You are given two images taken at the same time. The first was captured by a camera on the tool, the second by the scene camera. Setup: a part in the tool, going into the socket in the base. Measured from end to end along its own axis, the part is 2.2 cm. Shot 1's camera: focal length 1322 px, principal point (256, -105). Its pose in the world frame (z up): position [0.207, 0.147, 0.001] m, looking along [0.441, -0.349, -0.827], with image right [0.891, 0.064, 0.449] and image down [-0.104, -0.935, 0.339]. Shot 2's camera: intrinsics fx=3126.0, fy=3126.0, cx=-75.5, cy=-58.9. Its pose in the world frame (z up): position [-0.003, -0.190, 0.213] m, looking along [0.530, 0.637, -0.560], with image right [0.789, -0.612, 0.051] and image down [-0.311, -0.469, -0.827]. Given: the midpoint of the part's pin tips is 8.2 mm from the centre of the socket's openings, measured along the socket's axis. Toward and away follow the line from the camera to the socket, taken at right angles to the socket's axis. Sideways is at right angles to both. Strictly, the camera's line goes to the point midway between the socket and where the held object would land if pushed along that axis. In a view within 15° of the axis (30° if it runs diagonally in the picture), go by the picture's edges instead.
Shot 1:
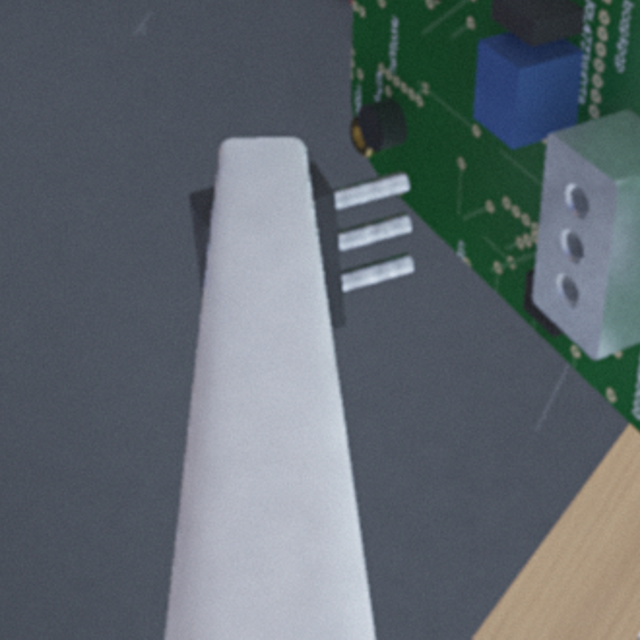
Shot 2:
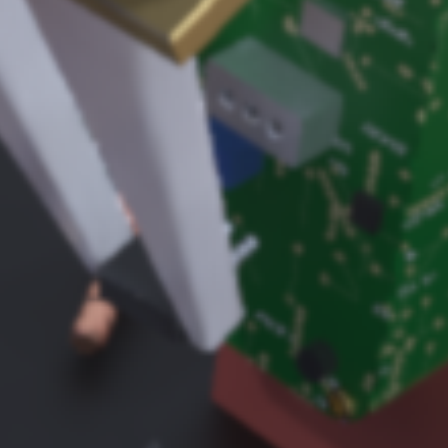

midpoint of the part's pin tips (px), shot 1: (407, 221)
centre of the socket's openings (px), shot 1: (572, 246)
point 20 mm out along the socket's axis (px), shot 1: (392, 311)
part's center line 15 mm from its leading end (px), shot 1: (269, 260)
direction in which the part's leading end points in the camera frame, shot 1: [0.95, -0.20, 0.24]
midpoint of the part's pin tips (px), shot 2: (226, 227)
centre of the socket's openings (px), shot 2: (250, 113)
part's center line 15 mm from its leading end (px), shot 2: (164, 282)
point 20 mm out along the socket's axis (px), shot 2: (160, 163)
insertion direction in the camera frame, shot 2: [0.74, -0.35, 0.58]
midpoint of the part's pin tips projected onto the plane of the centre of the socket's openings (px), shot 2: (262, 207)
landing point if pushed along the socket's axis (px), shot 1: (472, 200)
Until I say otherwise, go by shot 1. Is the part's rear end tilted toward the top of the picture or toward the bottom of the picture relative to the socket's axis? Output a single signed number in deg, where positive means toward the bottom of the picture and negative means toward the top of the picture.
-3
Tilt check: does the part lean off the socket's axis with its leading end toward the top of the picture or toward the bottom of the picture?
down
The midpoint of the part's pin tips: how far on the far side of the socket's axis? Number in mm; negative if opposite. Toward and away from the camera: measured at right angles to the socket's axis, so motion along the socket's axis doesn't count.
14.6
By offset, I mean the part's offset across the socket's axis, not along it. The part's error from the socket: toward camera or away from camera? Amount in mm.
Away from camera, 14.6 mm.
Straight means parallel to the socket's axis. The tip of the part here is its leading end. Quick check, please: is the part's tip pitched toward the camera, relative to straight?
Yes
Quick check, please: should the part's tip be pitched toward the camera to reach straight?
No
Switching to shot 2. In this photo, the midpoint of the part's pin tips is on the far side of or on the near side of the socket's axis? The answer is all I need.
far side
